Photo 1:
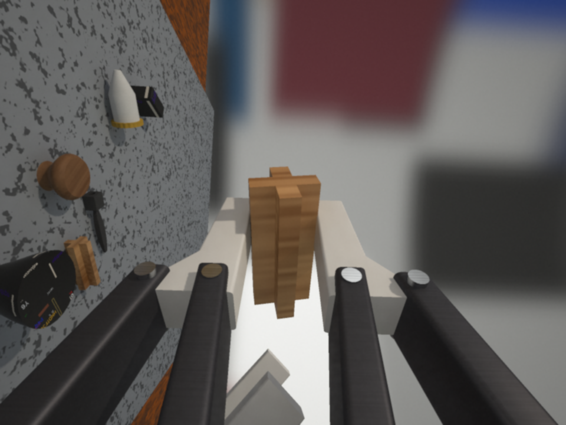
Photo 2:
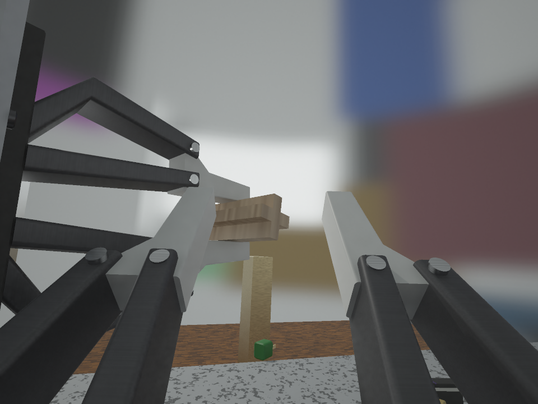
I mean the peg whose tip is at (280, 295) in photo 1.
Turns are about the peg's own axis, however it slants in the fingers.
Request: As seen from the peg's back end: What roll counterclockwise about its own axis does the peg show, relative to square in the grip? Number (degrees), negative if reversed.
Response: 11
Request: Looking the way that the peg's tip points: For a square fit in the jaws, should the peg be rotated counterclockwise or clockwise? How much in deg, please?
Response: clockwise, 11°
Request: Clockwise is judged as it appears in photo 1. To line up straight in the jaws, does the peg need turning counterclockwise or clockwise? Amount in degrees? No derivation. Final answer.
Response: clockwise, 11°
